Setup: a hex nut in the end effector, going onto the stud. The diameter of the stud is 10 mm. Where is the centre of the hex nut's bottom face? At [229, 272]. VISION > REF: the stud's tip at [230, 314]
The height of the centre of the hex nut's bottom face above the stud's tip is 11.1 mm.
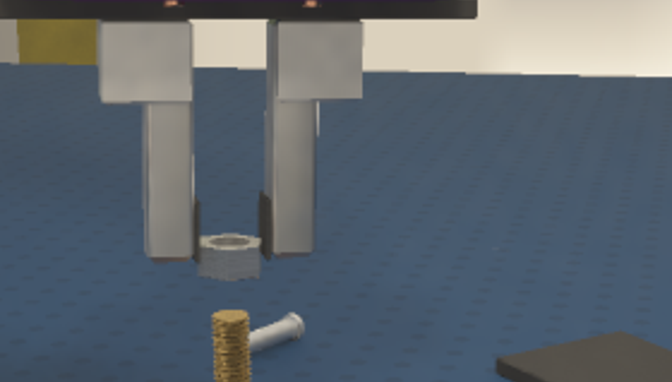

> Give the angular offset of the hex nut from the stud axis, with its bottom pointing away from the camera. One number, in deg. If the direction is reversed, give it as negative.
-1
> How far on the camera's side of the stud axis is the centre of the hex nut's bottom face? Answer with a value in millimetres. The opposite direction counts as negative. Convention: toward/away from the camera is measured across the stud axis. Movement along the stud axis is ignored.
-2
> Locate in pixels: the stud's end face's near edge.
[230, 319]
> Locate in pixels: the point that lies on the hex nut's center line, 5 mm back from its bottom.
[229, 254]
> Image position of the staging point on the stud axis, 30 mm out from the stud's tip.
[226, 205]
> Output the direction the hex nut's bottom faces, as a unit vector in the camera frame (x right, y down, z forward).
[-0.02, 0.97, 0.23]
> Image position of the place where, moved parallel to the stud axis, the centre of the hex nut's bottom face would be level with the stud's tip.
[231, 312]
